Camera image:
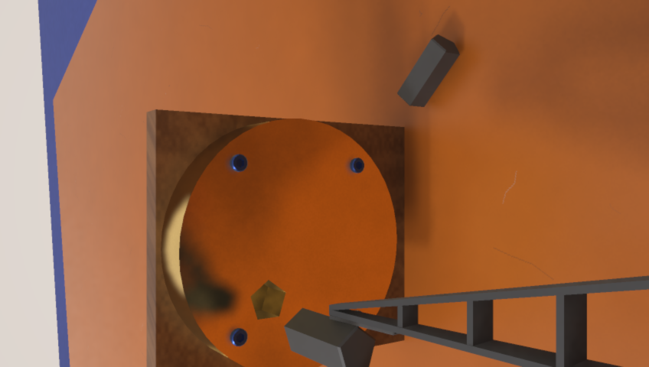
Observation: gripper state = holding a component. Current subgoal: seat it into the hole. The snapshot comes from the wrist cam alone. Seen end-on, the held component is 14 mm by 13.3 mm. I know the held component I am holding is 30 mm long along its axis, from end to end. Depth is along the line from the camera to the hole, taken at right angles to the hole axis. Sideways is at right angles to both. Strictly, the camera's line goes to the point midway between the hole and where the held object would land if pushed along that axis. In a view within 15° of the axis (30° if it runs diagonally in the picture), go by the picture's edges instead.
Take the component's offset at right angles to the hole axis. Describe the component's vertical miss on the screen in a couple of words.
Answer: Too far down
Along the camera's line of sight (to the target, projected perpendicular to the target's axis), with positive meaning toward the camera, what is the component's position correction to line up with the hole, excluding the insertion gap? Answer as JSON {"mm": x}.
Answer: {"mm": -2}
